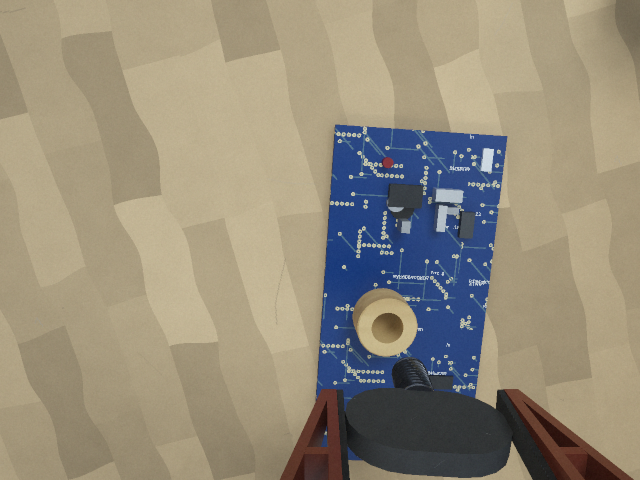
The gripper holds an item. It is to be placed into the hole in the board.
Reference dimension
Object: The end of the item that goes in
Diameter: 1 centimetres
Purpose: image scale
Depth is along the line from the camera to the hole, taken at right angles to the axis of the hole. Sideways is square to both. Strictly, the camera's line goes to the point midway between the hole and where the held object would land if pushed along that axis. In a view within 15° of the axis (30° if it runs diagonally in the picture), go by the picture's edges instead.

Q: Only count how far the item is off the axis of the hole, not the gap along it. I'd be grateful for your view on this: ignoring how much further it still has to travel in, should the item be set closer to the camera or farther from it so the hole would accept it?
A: closer

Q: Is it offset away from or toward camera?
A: Away

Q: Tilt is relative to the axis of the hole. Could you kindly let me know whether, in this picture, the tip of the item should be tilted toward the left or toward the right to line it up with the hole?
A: The tip should be tilted toward the left.

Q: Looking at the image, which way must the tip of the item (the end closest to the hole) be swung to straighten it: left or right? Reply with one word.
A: left
